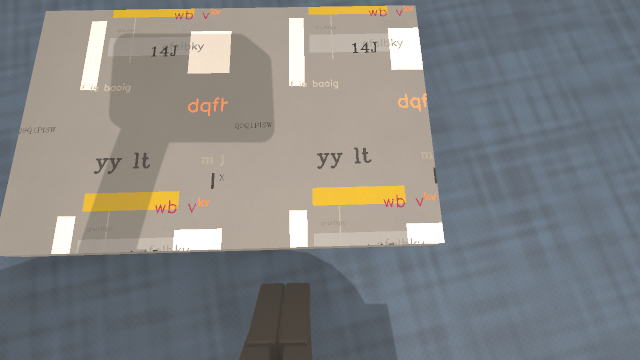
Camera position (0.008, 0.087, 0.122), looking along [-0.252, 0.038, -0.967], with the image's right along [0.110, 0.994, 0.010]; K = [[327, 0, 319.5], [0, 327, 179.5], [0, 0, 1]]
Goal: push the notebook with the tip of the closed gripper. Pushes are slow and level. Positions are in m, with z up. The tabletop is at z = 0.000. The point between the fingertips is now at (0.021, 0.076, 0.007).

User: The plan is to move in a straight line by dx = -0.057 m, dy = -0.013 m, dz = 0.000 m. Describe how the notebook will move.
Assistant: It slides along with almost no turn.

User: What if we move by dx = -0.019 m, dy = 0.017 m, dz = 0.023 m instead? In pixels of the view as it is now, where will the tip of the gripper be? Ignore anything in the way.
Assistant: (334, 241)

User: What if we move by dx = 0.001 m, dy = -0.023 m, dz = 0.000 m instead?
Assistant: (217, 322)

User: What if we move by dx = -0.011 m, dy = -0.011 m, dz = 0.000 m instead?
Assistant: (251, 280)
